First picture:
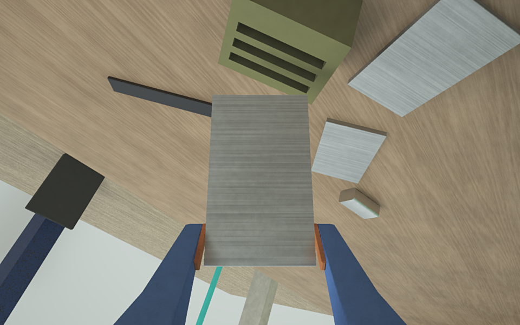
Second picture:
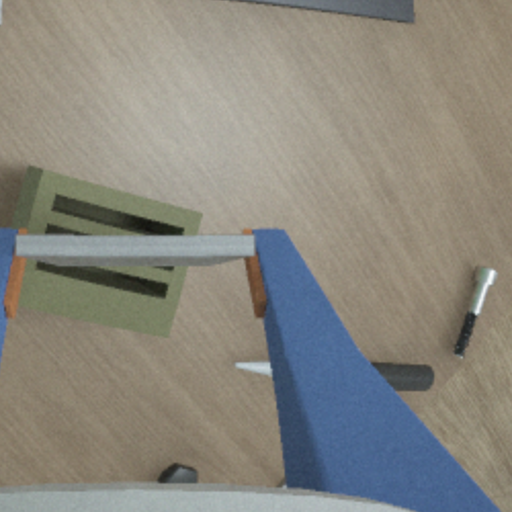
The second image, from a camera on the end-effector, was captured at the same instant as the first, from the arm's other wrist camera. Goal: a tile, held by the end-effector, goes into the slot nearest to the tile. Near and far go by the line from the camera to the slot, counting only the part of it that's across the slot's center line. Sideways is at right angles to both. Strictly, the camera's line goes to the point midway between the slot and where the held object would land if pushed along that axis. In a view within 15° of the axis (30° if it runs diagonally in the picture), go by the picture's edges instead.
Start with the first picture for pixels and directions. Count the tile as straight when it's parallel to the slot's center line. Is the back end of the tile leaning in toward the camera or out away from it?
away
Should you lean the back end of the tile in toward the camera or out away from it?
toward
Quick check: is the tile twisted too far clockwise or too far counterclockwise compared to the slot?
counterclockwise
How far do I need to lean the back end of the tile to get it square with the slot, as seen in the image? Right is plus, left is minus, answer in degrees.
-19°
